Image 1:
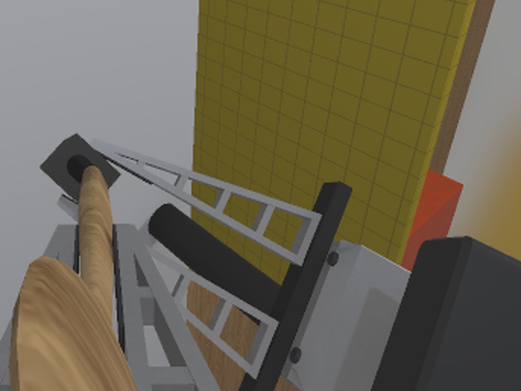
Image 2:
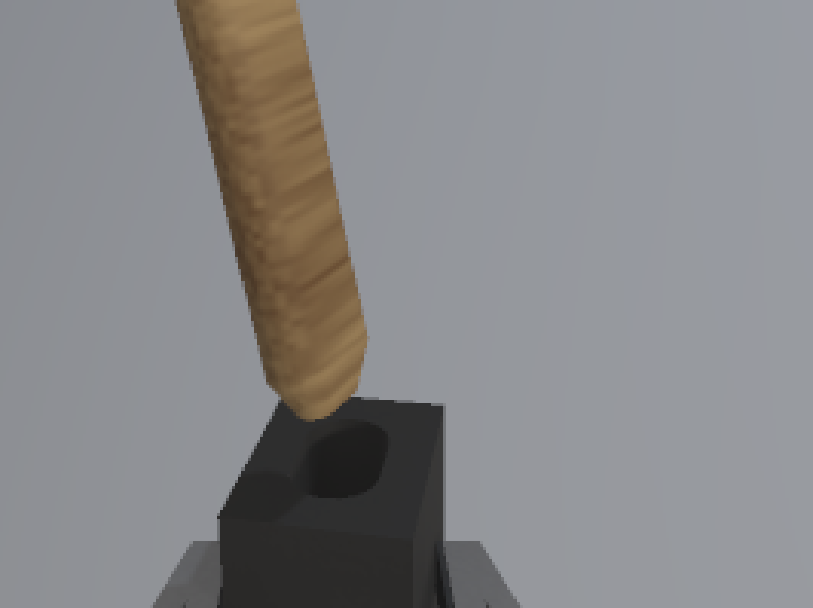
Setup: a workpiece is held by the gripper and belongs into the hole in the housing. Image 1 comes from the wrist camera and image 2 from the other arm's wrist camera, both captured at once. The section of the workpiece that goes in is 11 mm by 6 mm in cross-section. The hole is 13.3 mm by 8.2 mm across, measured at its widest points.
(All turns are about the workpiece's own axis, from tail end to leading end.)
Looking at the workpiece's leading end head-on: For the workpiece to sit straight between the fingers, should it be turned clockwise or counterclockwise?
counterclockwise
